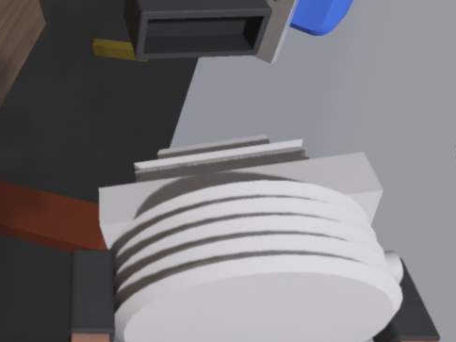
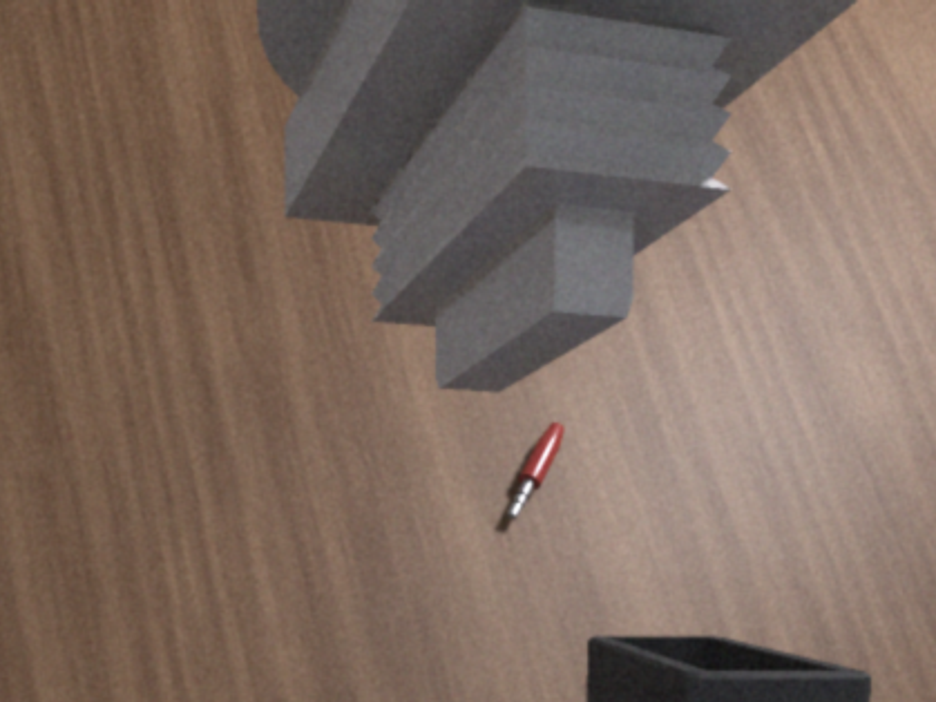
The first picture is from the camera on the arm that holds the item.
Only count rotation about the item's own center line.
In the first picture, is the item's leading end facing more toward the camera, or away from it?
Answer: away
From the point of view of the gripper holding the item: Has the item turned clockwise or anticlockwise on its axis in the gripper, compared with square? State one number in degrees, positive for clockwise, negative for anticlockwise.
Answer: -14.4
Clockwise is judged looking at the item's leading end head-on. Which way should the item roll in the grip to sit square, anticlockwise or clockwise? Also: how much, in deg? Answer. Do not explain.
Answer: anticlockwise, 14.4°
